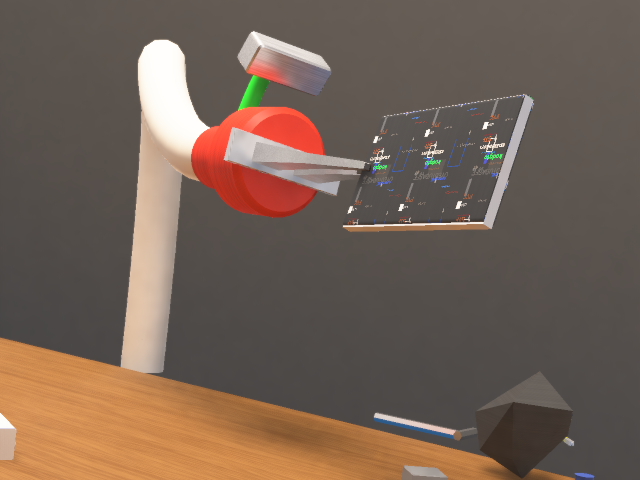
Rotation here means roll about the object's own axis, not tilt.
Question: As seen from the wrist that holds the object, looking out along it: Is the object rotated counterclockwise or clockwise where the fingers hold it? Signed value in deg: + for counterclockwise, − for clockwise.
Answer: 11
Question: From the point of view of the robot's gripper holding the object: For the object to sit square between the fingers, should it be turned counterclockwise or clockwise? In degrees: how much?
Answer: Clockwise, 11°
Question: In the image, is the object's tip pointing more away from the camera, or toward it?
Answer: Toward
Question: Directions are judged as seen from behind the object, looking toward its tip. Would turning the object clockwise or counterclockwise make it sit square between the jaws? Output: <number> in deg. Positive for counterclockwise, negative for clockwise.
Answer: -11
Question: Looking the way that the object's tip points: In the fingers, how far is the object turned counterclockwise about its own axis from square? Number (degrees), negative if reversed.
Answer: 11
